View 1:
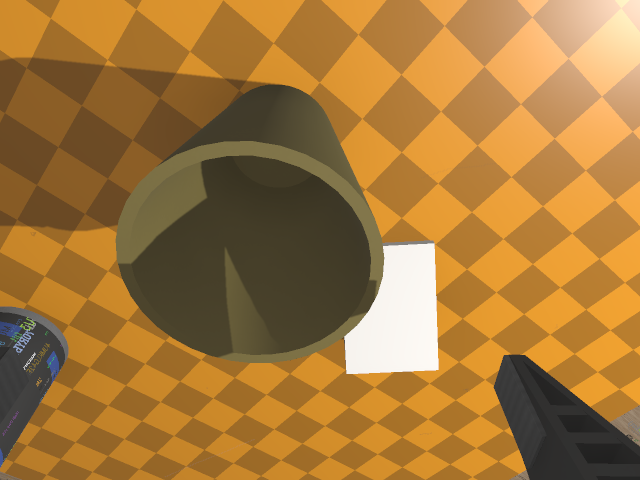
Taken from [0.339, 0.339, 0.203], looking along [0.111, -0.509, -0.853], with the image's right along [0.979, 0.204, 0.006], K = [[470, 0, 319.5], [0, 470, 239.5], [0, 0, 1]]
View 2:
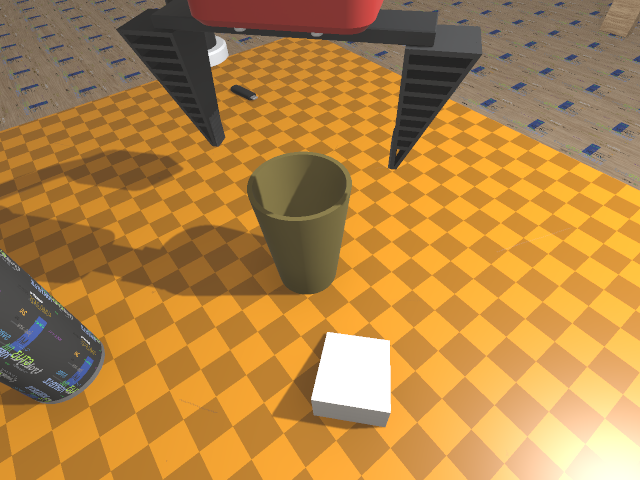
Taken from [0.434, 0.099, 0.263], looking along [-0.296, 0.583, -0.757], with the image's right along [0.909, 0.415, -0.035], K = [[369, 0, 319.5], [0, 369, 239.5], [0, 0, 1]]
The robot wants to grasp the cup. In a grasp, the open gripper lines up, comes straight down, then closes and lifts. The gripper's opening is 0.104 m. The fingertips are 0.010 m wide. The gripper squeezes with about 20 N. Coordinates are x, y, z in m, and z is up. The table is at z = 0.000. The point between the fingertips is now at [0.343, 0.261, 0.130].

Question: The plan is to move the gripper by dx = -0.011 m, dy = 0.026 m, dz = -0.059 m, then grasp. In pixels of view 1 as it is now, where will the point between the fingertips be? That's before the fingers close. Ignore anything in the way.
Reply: [259, 150]

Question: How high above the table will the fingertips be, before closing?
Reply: 0.071 m

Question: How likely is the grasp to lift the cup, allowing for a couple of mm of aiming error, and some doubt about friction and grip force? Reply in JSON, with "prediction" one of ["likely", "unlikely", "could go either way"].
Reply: {"prediction": "likely"}

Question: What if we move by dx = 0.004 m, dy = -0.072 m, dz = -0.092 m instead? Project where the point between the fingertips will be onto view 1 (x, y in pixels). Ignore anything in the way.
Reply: [268, 327]

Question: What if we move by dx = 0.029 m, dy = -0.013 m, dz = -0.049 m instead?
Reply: [358, 295]

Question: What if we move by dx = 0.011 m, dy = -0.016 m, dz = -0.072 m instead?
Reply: [306, 256]
